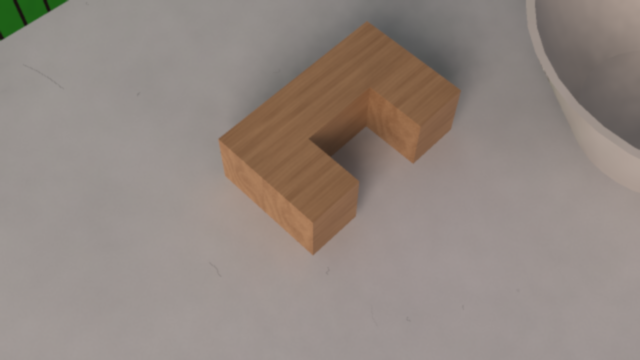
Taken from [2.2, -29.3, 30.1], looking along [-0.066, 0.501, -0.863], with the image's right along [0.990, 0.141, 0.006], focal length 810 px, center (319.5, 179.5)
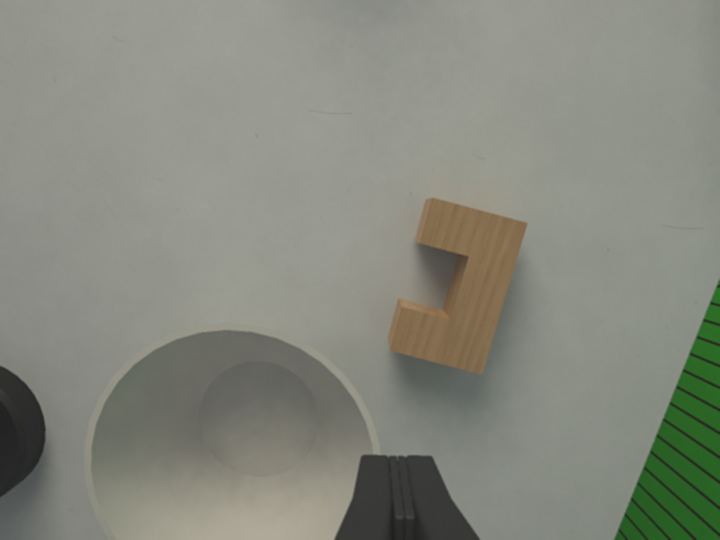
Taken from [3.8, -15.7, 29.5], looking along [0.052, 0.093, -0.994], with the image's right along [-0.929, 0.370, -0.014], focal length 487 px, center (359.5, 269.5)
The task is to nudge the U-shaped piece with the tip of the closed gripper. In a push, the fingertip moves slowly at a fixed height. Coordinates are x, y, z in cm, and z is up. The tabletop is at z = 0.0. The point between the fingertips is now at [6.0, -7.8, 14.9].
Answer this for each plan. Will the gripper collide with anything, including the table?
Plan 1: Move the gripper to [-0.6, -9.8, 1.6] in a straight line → Yes
